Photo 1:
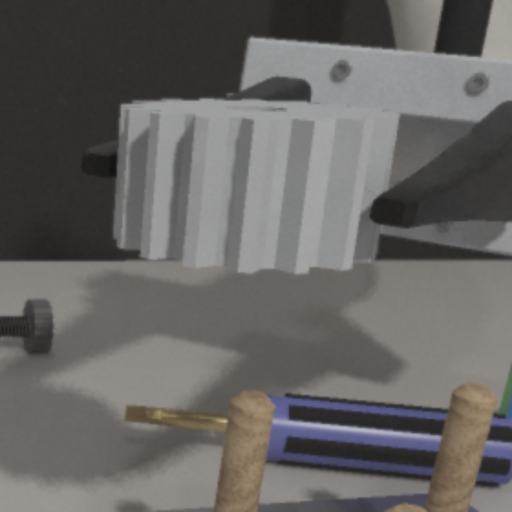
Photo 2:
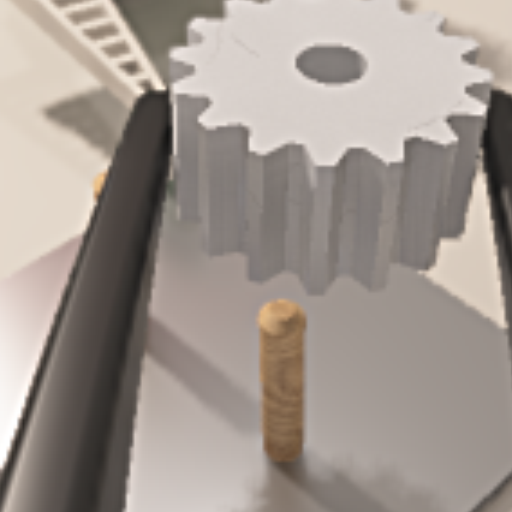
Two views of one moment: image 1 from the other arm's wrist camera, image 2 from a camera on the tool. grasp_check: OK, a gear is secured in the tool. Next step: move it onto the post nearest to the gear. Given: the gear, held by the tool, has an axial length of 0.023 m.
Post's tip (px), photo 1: [254, 394]
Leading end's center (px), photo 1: [241, 244]
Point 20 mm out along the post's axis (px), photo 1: [271, 287]
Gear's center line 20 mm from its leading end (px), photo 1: [254, 125]
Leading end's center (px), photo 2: [322, 188]
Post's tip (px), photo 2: [282, 309]
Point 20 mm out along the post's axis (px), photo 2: [281, 223]
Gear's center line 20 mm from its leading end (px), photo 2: [330, 79]
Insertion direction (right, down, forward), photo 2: [-0.03, 0.79, 0.61]
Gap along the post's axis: 26.8 mm
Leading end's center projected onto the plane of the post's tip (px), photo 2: [318, 307]
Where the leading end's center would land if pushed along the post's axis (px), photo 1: [220, 387]

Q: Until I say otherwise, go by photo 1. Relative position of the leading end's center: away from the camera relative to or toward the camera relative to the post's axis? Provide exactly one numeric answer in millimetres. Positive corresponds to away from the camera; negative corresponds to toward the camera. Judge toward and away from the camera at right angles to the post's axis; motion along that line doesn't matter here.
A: 1.1
